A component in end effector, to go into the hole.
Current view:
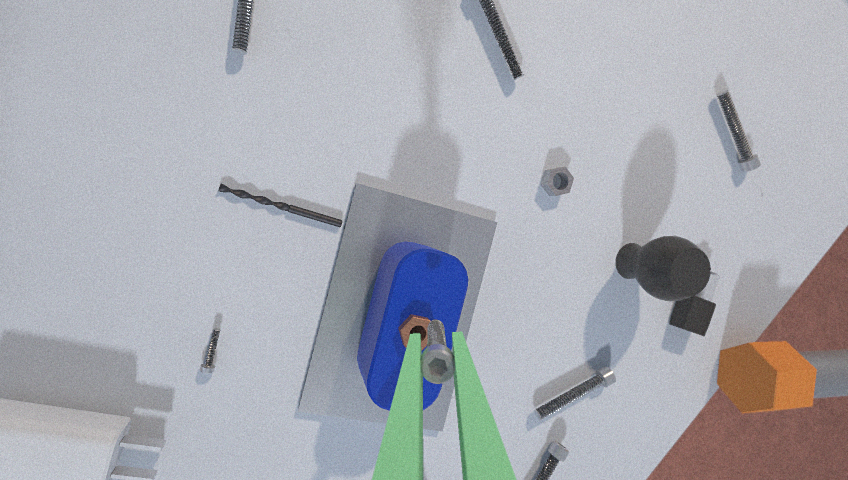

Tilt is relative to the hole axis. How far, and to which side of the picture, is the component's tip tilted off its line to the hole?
16° to the right

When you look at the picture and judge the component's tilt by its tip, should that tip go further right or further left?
The tip should go further left.

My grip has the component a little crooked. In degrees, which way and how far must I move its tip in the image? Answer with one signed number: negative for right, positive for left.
16°

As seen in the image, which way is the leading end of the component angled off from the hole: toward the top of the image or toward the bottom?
bottom

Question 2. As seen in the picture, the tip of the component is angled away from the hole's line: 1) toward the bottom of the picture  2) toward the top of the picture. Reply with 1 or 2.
1

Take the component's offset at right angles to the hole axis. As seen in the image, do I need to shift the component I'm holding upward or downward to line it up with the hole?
downward

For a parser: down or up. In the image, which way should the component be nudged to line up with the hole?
down

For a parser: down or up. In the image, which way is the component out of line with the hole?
up

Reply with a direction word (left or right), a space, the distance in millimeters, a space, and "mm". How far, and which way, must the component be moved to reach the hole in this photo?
left 4.1 mm

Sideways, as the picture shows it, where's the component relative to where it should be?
Too far right
